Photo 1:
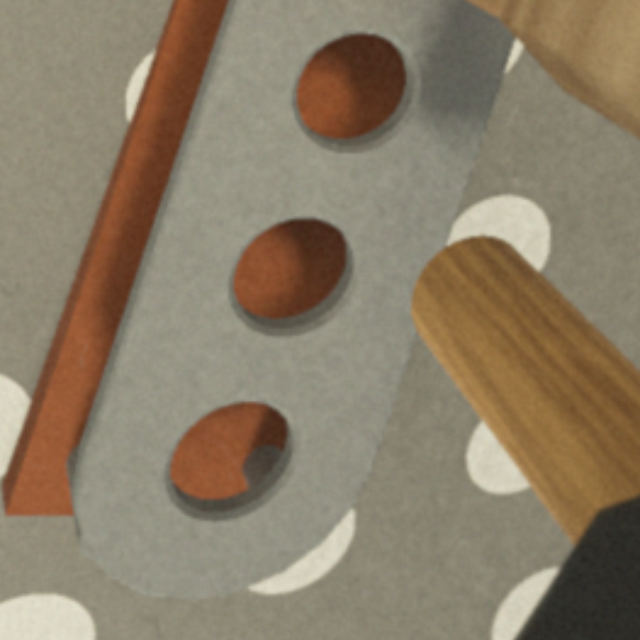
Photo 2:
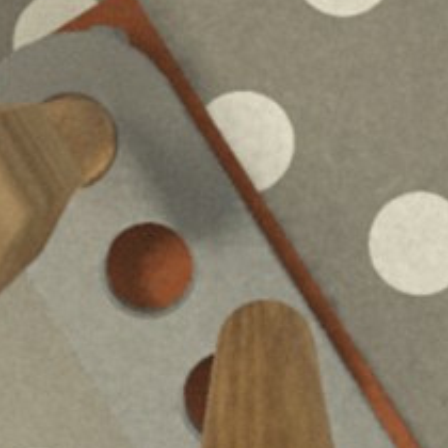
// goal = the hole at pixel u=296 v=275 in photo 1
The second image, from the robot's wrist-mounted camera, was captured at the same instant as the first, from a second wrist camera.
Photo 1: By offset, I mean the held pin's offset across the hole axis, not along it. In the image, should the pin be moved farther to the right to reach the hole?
No
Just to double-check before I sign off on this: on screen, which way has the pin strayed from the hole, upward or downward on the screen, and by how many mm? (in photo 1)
Upward, 2.9 mm
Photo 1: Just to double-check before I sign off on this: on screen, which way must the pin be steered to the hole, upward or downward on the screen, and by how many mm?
Downward, 2.9 mm
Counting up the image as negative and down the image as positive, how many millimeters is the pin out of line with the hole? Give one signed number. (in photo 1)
-2.9 mm
